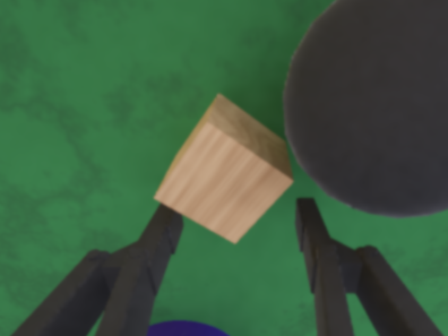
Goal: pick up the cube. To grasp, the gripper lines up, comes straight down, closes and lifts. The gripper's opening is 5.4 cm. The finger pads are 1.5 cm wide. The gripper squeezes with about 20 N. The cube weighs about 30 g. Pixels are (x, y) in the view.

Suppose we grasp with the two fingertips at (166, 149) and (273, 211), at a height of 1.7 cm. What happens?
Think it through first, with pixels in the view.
Way in: clear.
The fingers overlap it by 2.0 cm from their tips.
Width at the pads: 3.6 cm
Once gripped, the pads press on it head-on.
Weight: about 30 g
Center of mass: (226, 166), 0.8 cm horizontally from the middle of where it's gripped
The pads can hold that.
Answer: It's held firmly, and lifts cleanly.
